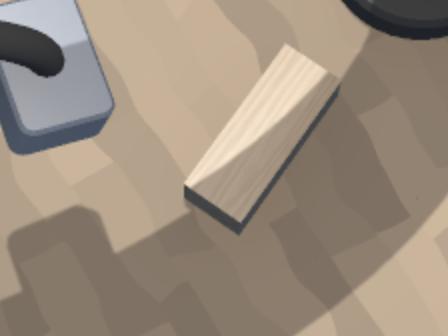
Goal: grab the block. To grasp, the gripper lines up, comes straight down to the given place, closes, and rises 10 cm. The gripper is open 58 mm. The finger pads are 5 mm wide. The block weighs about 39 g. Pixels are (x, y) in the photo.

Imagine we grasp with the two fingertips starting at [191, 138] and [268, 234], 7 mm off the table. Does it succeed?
Yes
